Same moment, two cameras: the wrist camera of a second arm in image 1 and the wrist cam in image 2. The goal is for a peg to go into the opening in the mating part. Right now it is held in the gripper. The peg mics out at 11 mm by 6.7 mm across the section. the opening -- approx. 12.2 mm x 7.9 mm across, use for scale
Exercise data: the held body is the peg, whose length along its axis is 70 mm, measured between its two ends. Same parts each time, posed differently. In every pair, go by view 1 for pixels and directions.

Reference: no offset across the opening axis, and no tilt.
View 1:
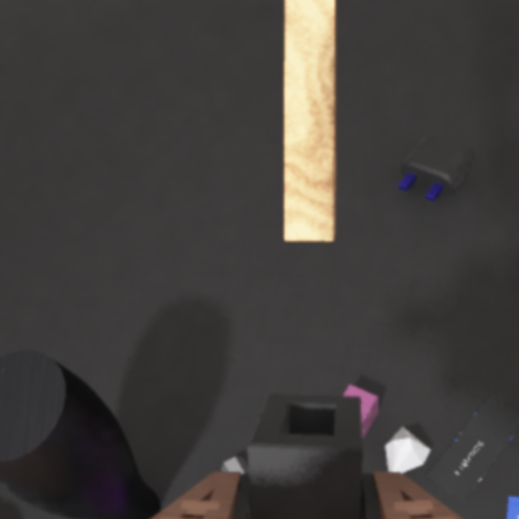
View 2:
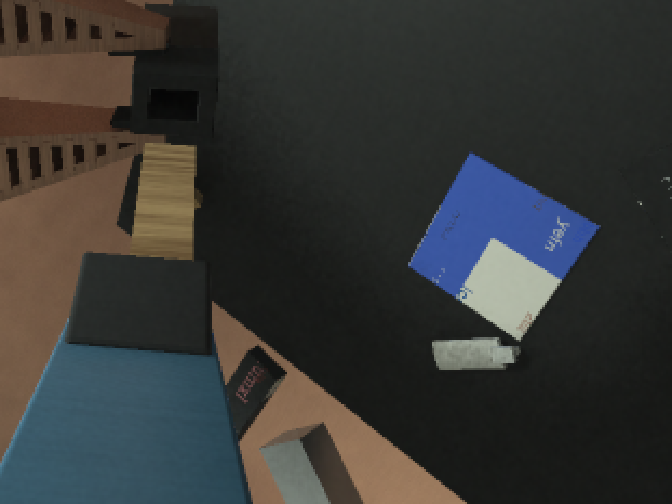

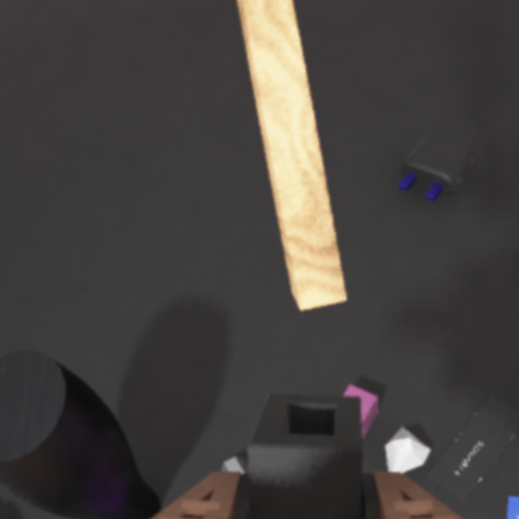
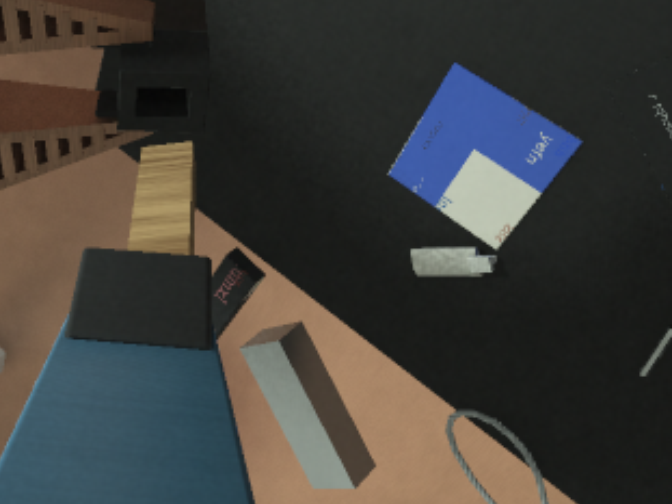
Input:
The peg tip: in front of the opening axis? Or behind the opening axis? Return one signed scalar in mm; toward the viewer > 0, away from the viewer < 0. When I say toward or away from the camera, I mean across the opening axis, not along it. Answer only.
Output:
-1
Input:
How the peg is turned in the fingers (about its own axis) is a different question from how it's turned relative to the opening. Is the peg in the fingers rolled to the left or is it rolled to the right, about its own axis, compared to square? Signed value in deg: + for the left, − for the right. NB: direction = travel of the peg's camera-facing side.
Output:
-11
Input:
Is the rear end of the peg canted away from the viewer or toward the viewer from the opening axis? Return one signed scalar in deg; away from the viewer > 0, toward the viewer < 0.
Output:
-3
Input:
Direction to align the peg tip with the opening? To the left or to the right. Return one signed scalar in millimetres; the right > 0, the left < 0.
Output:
-1
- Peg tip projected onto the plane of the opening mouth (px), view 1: (316, 415)
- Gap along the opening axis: 20 mm

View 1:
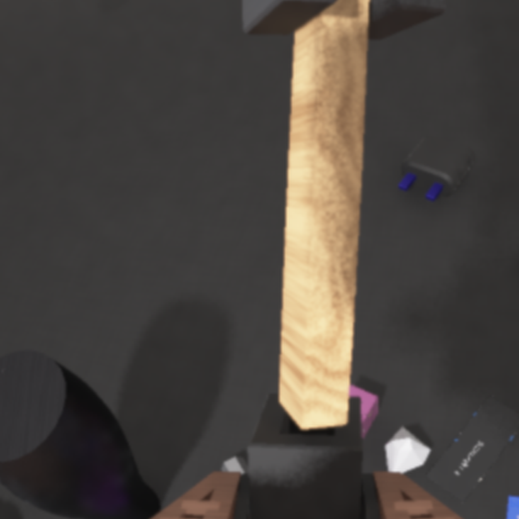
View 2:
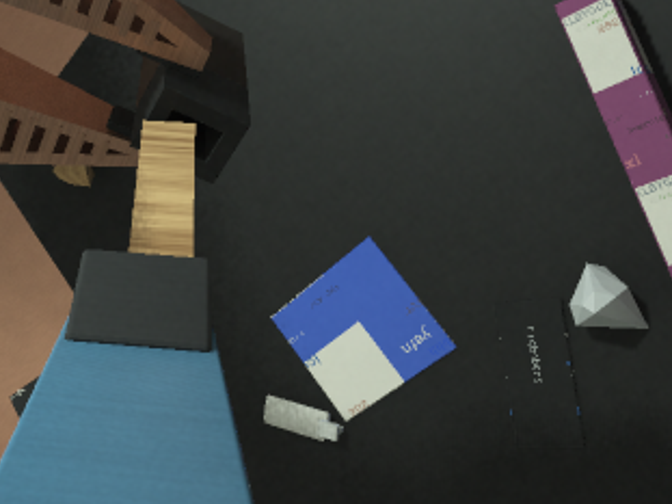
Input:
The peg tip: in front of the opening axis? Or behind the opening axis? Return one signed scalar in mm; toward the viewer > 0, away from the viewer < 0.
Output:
5
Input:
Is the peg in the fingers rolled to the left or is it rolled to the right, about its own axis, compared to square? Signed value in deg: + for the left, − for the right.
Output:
0
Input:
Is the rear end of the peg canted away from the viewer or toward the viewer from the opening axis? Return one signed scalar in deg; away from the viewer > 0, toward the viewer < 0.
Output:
1
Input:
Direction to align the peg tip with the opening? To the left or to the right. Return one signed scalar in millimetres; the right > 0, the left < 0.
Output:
0
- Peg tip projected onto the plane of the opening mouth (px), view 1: (311, 430)
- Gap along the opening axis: 3 mm

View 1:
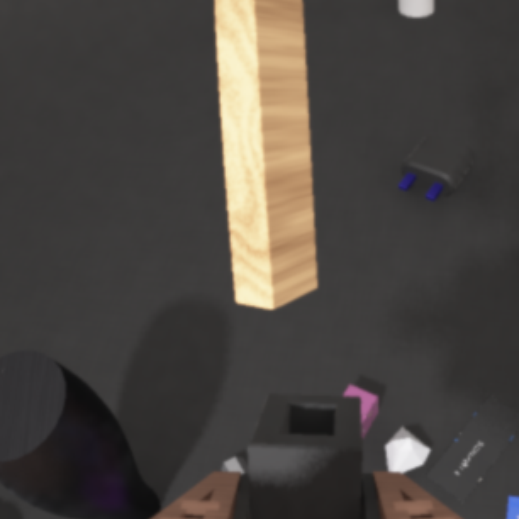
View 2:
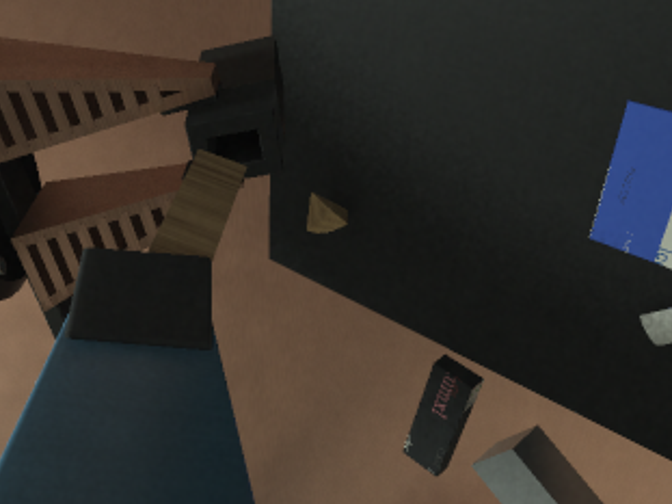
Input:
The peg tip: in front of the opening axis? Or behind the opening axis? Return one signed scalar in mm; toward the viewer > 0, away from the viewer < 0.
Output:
1
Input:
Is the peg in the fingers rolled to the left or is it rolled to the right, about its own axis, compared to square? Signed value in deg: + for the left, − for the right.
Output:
13
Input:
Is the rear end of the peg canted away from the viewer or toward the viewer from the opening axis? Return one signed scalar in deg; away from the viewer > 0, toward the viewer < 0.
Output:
-6
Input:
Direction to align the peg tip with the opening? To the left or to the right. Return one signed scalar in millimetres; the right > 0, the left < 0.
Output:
5
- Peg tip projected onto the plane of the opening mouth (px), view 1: (278, 421)
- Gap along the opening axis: 20 mm

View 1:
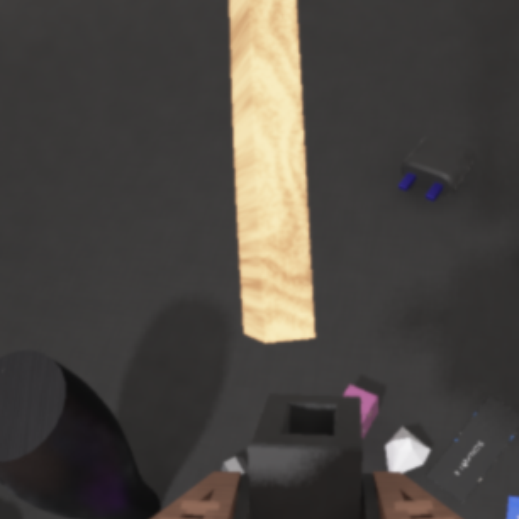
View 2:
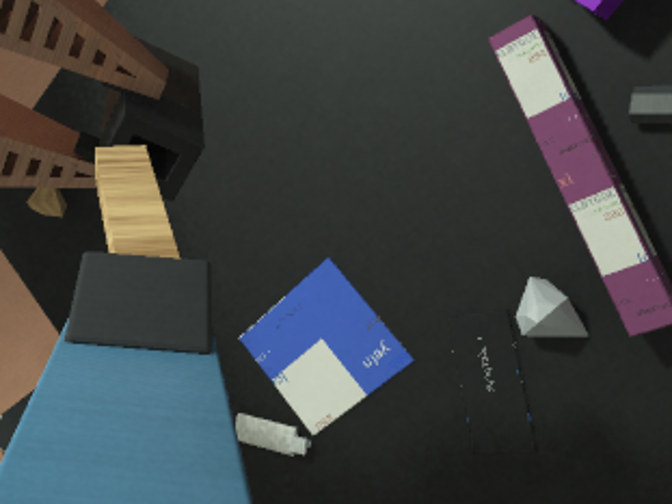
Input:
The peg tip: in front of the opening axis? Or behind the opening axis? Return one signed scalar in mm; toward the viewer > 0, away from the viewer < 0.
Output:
9
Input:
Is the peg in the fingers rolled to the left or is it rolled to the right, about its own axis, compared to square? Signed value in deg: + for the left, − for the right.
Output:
-1
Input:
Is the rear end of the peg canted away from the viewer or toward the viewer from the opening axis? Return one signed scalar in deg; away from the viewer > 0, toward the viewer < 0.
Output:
8
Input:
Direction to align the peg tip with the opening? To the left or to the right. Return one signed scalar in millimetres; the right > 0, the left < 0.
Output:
5
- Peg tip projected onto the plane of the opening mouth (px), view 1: (278, 441)
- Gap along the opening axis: 16 mm

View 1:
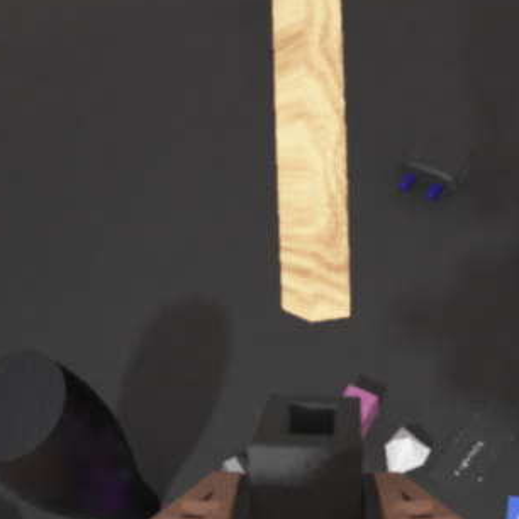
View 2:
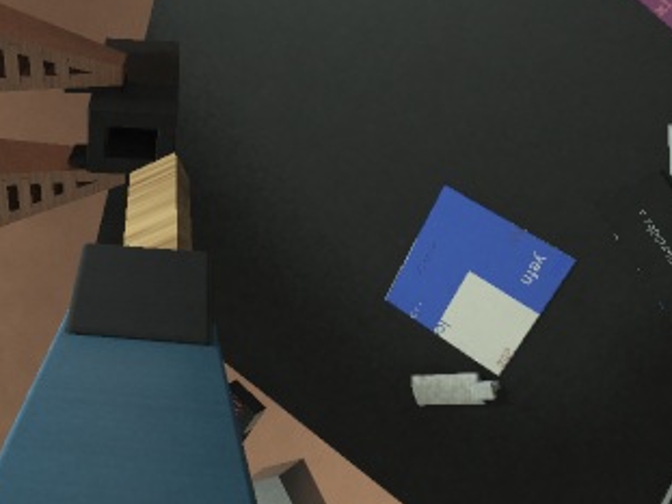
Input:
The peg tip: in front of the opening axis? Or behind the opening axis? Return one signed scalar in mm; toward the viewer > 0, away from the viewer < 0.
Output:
-7
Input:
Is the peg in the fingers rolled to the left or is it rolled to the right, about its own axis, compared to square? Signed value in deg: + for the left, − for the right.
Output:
-30
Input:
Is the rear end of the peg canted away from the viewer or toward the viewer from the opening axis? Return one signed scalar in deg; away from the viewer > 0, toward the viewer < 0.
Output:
1
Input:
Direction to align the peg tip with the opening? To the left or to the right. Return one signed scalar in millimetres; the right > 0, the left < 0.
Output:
-1
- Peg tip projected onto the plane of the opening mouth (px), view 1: (314, 401)
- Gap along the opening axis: 16 mm
